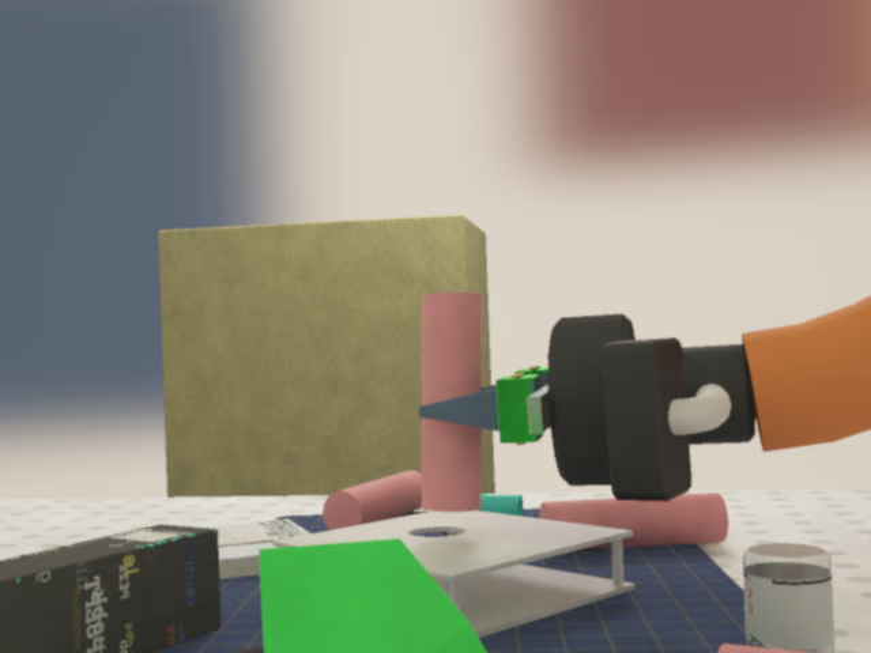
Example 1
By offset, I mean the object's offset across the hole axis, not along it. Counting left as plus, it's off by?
-7.1 mm
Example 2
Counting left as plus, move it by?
7.1 mm
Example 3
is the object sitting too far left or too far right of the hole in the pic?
too far right
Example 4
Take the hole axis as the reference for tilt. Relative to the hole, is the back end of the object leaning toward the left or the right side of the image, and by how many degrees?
Toward the right side, 2 degrees
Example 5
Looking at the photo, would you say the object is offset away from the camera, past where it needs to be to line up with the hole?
No
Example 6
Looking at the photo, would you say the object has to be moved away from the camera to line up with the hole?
Yes
